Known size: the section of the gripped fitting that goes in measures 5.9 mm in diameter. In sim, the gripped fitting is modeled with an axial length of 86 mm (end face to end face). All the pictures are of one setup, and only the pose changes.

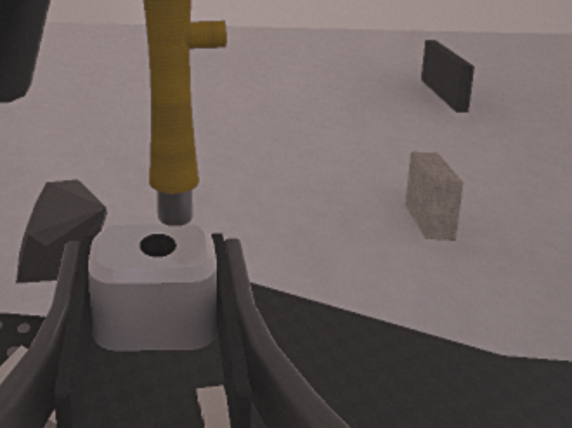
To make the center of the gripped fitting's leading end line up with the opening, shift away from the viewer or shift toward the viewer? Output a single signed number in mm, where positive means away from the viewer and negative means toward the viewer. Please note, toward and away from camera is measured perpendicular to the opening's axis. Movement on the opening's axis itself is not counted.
12.1
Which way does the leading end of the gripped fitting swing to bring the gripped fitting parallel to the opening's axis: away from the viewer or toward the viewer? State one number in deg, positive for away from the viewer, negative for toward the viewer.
3
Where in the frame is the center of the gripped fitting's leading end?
(175, 216)
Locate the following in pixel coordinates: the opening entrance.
(157, 245)
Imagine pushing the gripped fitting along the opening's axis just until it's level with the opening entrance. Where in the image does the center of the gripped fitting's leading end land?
(176, 290)

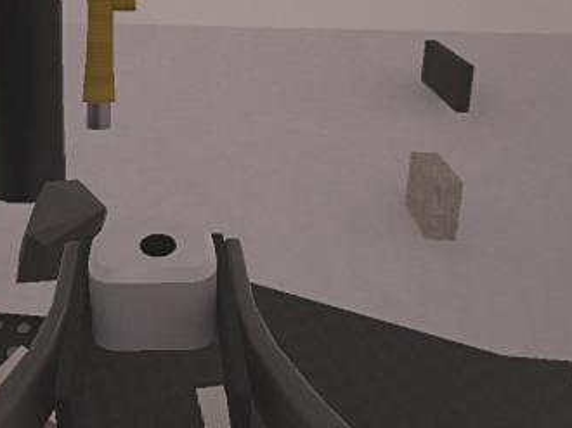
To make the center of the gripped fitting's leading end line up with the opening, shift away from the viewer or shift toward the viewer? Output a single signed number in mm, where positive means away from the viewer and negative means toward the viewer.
-30.3
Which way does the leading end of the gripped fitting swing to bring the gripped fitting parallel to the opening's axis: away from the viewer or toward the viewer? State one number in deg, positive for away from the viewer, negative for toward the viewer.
18
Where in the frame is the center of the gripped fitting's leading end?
(98, 128)
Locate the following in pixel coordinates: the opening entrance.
(157, 245)
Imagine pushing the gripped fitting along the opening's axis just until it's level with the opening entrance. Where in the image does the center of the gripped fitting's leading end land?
(100, 169)

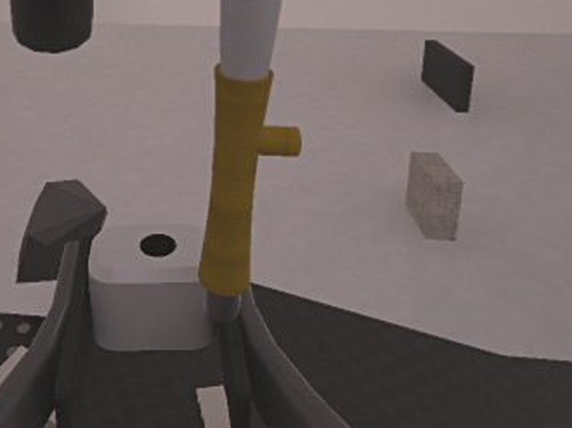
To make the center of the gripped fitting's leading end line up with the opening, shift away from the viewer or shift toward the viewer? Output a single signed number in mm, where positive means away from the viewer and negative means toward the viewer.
16.8
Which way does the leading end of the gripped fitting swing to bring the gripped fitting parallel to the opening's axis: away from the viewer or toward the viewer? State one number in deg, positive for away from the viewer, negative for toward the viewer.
-3
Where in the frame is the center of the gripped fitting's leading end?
(220, 308)
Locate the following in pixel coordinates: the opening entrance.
(157, 245)
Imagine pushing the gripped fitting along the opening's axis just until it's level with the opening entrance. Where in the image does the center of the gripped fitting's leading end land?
(220, 312)

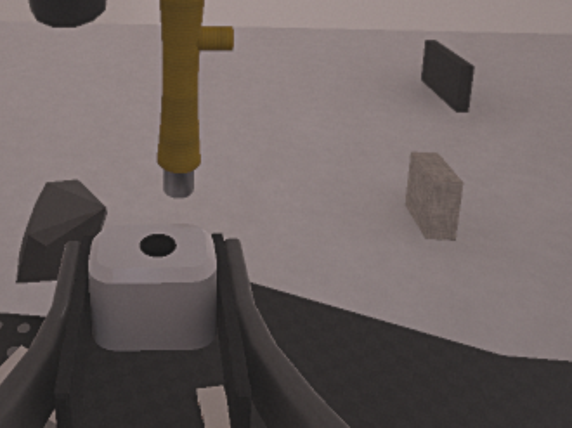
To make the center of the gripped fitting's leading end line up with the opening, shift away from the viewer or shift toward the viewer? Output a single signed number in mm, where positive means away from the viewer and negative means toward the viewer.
-0.7
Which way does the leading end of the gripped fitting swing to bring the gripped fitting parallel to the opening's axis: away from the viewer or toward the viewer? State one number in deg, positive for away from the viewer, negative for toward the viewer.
-6
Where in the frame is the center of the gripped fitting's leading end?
(178, 189)
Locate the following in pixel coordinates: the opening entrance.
(157, 245)
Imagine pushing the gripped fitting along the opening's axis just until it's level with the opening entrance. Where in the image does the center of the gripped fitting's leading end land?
(179, 242)

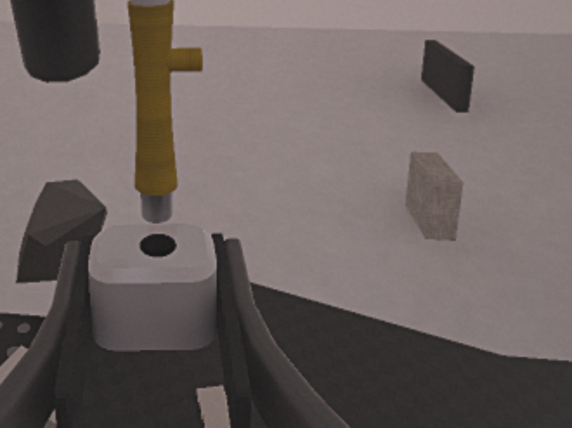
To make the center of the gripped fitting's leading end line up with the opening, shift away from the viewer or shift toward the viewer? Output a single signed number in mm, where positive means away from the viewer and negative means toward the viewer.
0.0
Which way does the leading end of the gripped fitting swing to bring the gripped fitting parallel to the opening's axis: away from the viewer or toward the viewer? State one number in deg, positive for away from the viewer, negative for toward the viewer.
0
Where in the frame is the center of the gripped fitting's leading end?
(156, 214)
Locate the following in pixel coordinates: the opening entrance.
(157, 245)
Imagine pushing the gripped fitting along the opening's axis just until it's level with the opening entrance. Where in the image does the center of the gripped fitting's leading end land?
(157, 245)

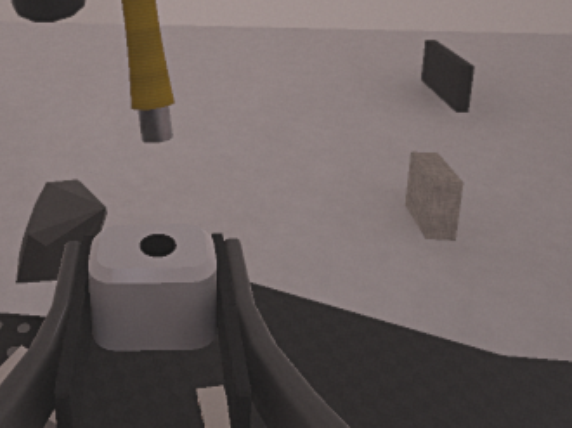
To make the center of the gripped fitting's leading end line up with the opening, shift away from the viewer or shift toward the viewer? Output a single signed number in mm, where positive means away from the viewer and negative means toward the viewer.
-1.1
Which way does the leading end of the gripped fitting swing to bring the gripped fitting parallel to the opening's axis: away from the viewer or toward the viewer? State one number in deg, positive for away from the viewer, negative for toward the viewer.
13
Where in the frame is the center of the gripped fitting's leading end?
(157, 139)
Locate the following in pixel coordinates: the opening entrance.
(157, 245)
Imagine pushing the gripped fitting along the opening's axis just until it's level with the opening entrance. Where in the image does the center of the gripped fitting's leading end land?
(160, 241)

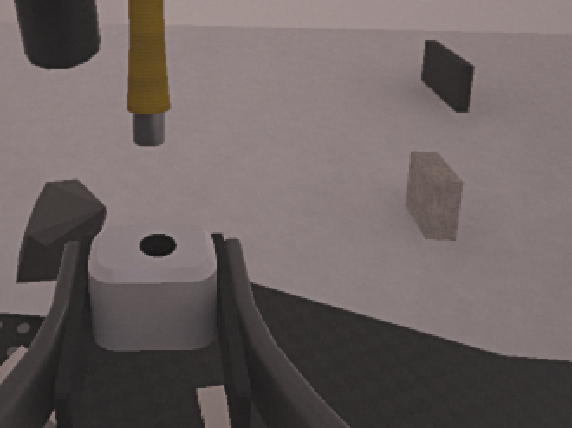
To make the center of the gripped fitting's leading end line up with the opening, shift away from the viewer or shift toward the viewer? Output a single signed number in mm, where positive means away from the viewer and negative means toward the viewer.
-0.8
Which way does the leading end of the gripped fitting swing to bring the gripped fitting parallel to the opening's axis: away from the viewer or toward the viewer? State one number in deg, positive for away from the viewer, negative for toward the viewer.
6
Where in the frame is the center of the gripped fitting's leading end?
(149, 141)
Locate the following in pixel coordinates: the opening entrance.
(157, 245)
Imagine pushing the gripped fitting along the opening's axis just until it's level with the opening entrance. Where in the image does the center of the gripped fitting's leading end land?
(152, 242)

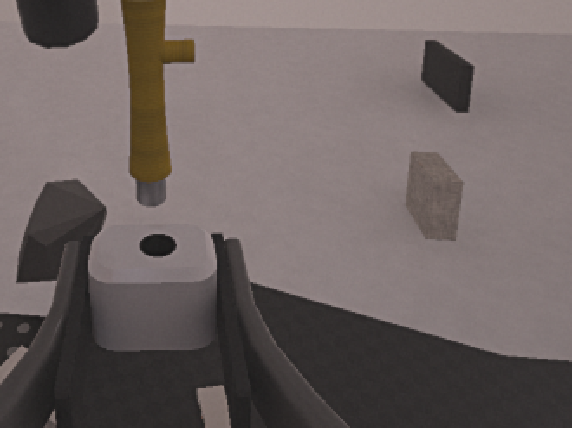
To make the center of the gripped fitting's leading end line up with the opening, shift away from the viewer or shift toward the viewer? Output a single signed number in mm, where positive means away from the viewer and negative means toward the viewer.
-3.7
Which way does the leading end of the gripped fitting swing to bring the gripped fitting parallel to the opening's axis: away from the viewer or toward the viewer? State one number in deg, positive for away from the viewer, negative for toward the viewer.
-4
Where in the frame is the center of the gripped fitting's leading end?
(151, 198)
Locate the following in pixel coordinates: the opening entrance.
(157, 245)
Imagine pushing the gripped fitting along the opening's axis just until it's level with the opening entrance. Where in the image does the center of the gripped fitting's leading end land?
(152, 233)
